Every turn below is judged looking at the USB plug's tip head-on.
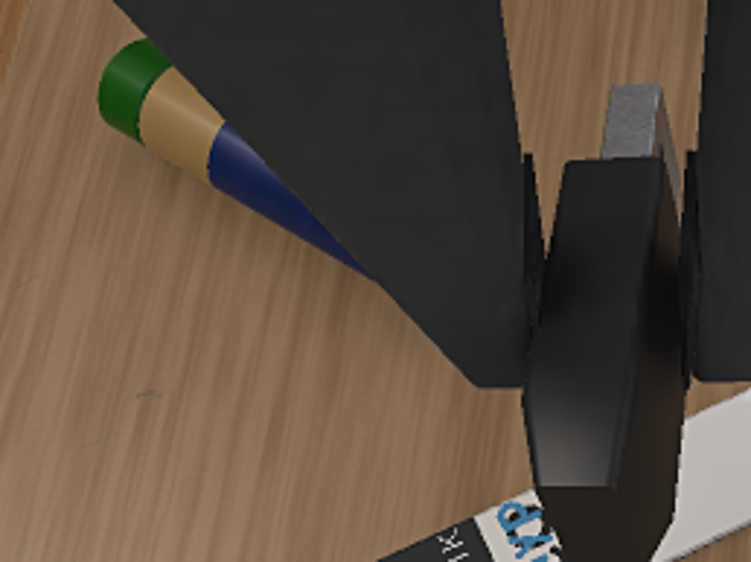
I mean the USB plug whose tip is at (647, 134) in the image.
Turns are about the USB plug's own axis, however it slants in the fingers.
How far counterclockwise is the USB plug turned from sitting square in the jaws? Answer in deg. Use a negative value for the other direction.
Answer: -10.2
